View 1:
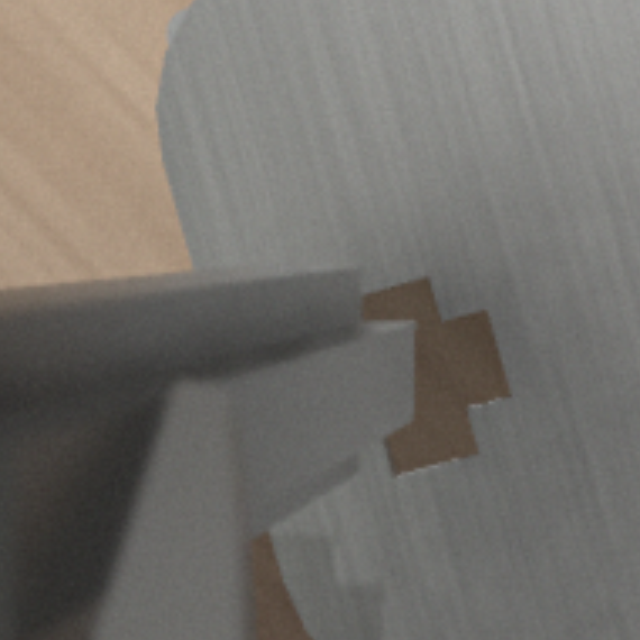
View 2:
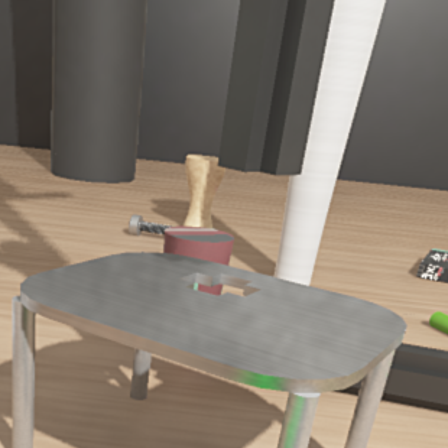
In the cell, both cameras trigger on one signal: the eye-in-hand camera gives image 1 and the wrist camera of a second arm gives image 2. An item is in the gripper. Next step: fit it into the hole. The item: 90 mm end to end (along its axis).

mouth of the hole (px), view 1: (411, 377)
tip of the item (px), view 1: (312, 368)
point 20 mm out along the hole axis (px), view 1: (370, 396)
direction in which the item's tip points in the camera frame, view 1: [0.08, -0.06, 1.00]
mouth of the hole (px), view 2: (219, 284)
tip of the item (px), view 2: (258, 168)
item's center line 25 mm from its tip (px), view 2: (280, 33)
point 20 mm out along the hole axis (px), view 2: (233, 193)
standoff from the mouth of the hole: 2.55 cm
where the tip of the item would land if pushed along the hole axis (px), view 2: (239, 285)
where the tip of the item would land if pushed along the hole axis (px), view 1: (371, 348)
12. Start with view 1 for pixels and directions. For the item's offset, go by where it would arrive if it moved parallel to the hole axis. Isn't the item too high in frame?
Yes
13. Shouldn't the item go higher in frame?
No
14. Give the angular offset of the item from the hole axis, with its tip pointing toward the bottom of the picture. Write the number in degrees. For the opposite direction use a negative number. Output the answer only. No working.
0
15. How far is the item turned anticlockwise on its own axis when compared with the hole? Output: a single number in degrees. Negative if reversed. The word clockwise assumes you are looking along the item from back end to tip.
-17
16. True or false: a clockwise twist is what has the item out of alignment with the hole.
True
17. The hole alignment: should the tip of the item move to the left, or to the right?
right
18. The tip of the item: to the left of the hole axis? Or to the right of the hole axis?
left
